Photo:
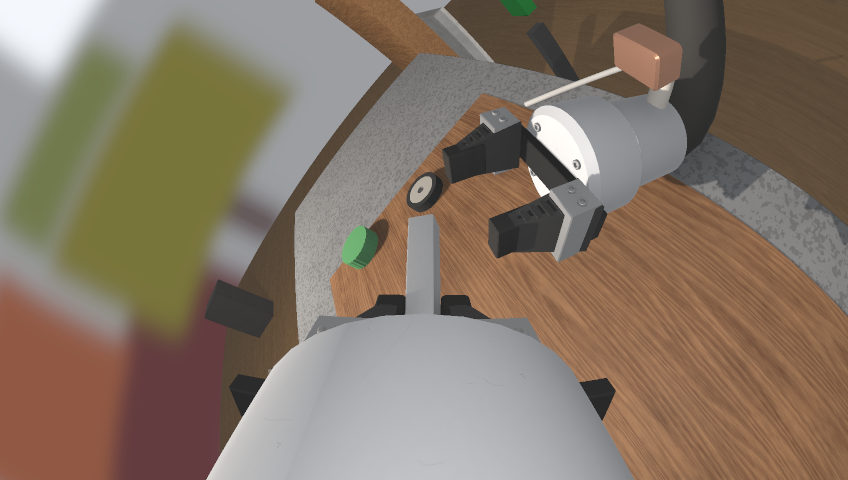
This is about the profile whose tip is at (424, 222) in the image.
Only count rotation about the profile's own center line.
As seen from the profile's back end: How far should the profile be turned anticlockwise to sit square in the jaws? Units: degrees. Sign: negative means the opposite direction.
-17
